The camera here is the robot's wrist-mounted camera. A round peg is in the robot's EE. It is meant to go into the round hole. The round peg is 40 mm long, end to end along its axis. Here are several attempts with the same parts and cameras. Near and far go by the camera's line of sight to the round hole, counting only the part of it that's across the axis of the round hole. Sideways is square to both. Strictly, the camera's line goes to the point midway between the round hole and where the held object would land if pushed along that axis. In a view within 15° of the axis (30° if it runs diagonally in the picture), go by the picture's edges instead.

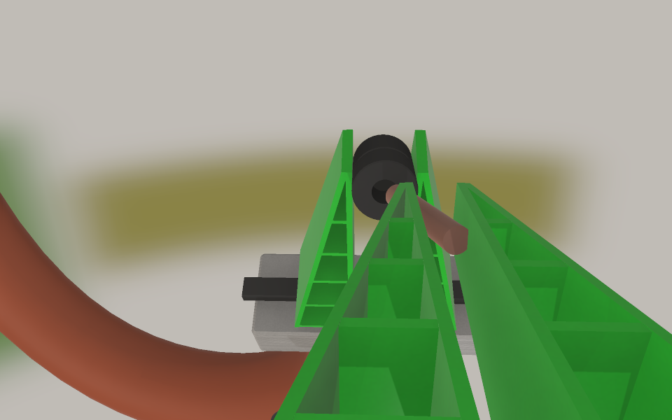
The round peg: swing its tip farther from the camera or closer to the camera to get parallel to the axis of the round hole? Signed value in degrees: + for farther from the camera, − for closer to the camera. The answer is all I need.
-9
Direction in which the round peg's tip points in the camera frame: [-0.23, -0.28, 0.93]

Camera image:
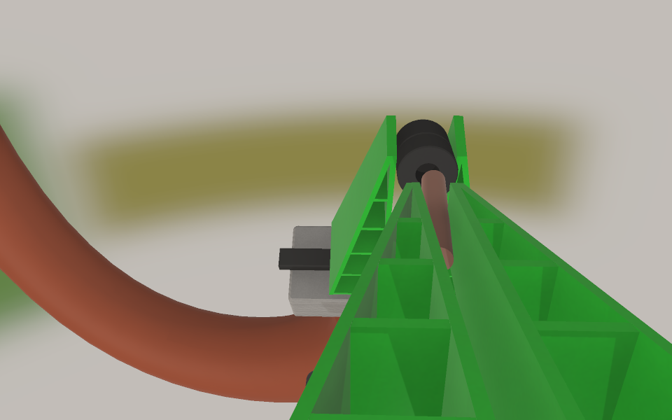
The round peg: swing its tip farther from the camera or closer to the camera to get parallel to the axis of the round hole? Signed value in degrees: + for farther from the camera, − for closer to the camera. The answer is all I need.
-3
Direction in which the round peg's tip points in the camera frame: [0.12, -0.50, 0.86]

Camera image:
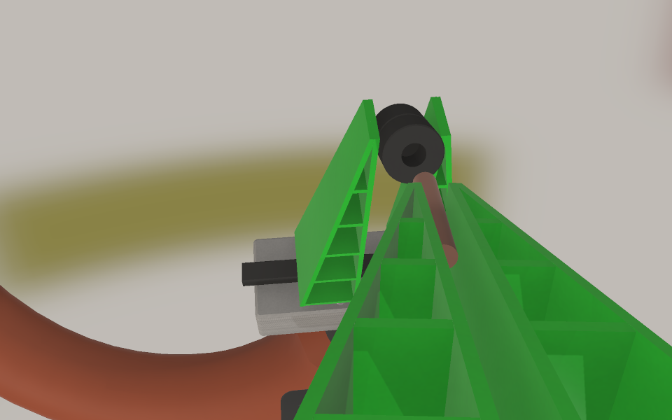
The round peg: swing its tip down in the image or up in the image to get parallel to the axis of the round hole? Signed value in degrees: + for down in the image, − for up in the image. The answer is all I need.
0
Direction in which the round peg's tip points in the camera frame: [0.04, -0.47, 0.88]

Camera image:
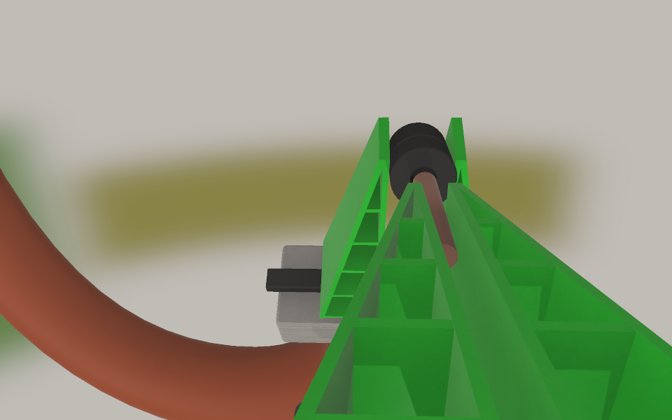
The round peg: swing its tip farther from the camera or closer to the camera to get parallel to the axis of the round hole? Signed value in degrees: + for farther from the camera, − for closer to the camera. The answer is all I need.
0
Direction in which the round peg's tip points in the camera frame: [0.04, -0.47, 0.88]

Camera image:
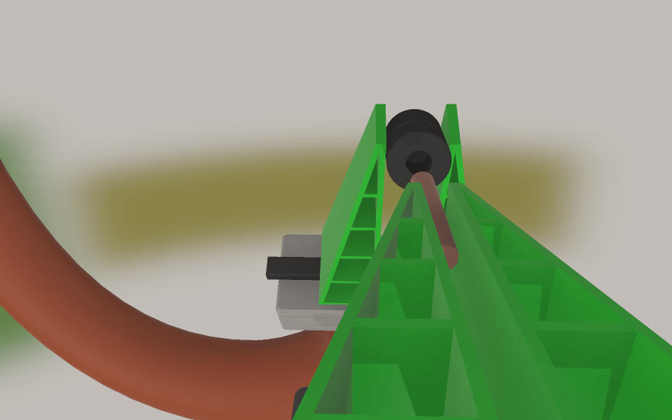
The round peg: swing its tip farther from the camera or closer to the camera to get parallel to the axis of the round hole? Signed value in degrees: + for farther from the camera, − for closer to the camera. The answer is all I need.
1
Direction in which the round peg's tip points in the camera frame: [0.01, -0.47, 0.88]

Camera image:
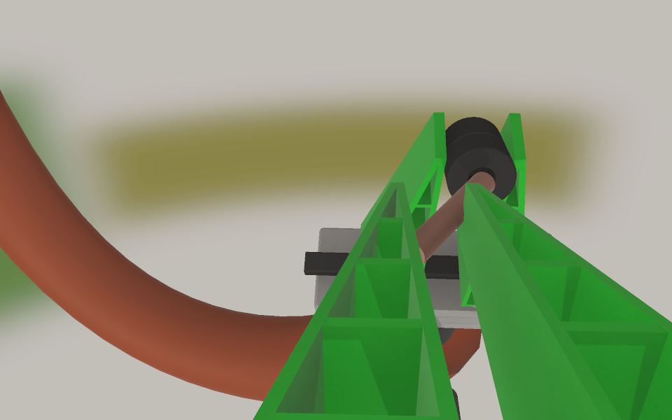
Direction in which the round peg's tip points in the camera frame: [0.59, -0.45, 0.67]

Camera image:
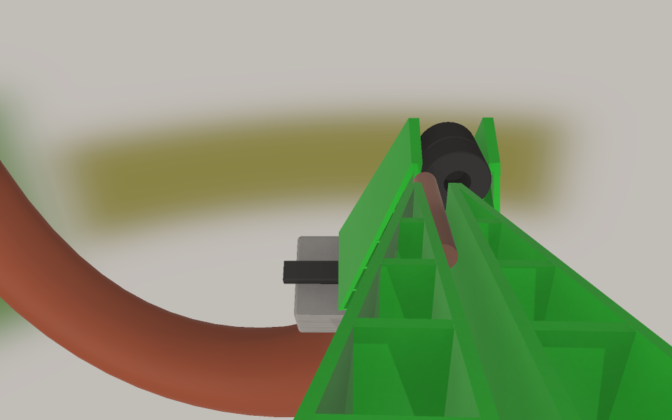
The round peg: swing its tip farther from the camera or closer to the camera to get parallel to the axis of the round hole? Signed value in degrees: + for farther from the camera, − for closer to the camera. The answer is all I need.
-4
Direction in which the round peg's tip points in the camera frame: [0.04, -0.47, 0.88]

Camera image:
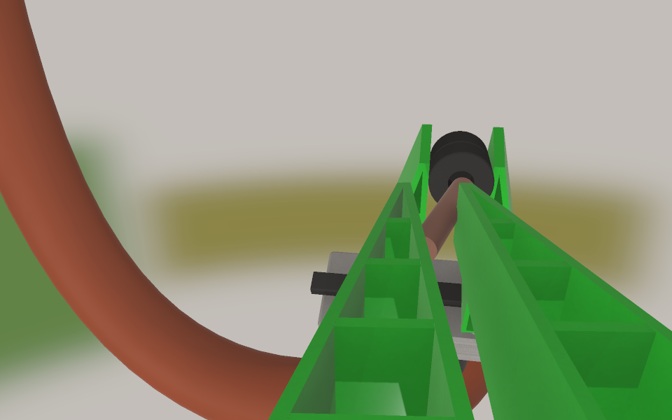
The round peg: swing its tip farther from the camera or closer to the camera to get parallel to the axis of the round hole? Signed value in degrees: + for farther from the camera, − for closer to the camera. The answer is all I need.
-3
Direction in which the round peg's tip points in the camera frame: [0.41, -0.38, 0.83]
